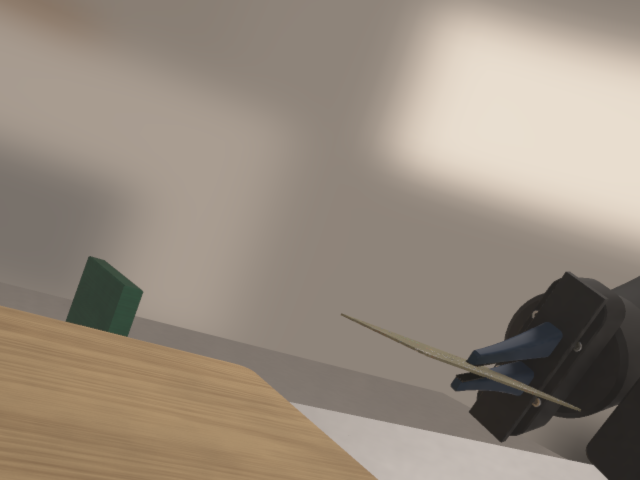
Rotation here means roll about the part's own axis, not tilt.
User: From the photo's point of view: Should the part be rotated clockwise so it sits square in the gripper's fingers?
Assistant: yes

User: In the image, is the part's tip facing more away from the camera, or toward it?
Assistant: toward

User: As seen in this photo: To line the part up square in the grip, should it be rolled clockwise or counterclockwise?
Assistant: clockwise
